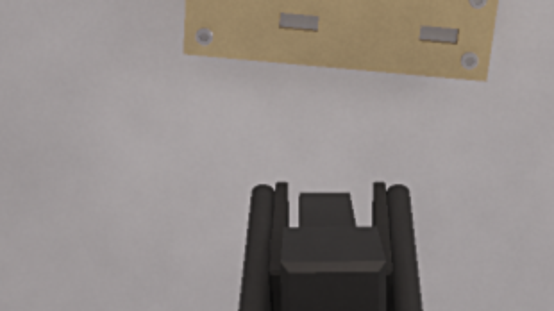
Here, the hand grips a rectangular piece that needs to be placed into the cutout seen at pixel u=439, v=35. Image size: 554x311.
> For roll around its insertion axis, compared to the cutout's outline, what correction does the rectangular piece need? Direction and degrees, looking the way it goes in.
Clockwise 5°
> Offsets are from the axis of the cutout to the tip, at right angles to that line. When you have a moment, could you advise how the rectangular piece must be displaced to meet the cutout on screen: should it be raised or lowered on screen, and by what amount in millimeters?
Raised, 14.9 mm
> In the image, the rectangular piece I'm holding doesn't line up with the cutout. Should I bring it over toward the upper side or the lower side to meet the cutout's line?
upper
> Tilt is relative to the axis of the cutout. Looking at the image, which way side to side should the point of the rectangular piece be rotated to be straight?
Right
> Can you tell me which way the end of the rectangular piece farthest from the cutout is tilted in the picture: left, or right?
Right
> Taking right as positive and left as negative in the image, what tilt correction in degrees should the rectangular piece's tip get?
2°
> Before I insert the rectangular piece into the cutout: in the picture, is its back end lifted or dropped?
Lifted
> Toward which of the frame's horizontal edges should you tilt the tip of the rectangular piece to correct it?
Toward the top edge
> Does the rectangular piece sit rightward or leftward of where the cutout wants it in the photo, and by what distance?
Leftward, 28.7 mm
